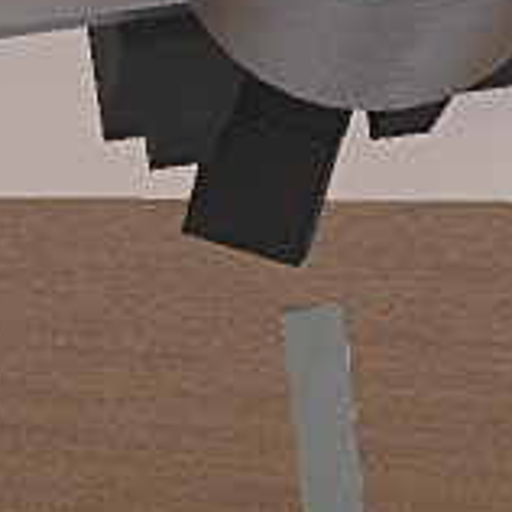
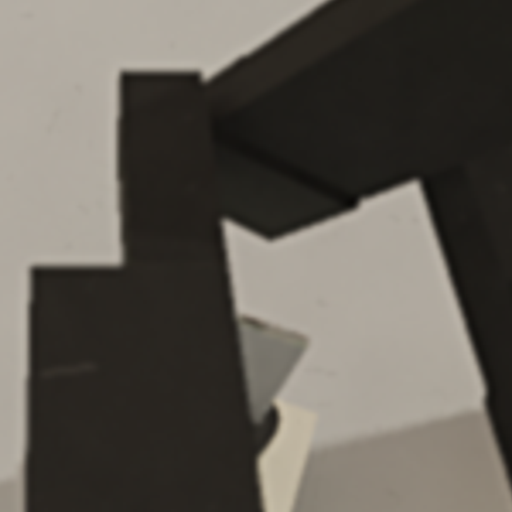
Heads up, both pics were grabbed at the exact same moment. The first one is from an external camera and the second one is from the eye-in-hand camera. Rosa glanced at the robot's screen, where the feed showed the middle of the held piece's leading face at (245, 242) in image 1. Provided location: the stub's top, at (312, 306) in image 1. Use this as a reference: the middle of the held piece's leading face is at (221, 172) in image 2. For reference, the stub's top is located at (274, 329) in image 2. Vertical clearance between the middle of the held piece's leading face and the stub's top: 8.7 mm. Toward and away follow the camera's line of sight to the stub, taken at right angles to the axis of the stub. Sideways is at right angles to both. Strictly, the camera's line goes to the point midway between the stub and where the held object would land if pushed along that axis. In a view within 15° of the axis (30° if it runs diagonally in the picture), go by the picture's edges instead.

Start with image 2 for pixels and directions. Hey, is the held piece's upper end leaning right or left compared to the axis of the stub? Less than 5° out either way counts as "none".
Right
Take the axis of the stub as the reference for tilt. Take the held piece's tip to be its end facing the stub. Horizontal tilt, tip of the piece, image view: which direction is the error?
Left
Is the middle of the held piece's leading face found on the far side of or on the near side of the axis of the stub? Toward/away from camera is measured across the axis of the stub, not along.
Far side
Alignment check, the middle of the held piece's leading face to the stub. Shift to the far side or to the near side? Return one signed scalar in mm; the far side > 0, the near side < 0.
-17.2
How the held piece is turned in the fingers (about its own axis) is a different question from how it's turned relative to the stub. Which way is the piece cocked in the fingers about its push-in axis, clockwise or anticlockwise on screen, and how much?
clockwise, 21°
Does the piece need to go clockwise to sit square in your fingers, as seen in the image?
No
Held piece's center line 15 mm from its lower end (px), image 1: (267, 164)
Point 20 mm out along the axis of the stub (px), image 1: (300, 194)
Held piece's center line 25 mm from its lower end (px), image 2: (305, 128)
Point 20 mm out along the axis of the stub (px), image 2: (294, 291)
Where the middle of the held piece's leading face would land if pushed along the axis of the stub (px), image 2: (216, 193)
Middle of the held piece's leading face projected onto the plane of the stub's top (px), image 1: (250, 289)
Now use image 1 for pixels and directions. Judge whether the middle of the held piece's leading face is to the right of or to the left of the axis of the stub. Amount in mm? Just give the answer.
Left, 10.6 mm
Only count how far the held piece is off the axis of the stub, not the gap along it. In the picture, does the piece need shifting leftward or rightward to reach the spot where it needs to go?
It needs shifting rightward.
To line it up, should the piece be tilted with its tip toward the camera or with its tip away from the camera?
Tilt it 5° with its tip toward the camera.
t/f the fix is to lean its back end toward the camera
false
